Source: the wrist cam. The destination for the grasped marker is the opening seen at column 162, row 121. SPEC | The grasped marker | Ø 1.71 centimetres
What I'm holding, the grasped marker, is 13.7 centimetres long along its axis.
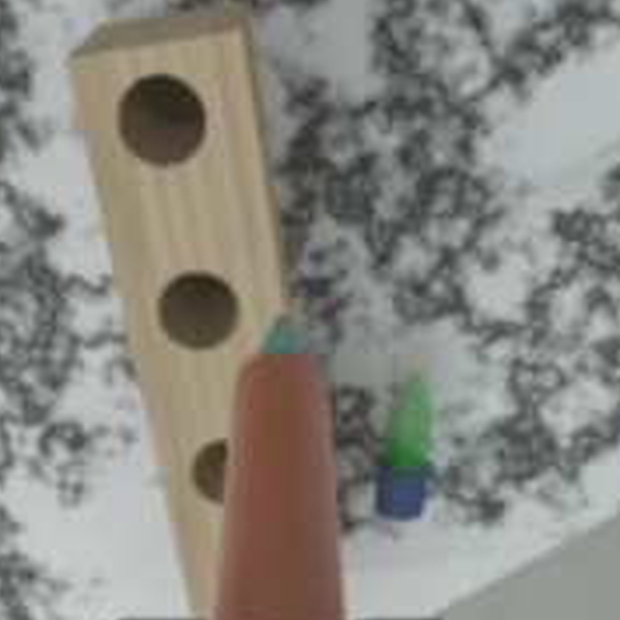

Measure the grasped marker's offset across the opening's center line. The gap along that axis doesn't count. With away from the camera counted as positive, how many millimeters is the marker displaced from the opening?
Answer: 33.1 mm
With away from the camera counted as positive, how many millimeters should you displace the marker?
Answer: -33.1 mm
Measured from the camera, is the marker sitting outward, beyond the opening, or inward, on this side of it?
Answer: Outward
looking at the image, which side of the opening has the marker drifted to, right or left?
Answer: right
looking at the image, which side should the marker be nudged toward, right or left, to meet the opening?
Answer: left
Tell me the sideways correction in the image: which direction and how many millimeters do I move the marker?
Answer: Left, 29.7 mm
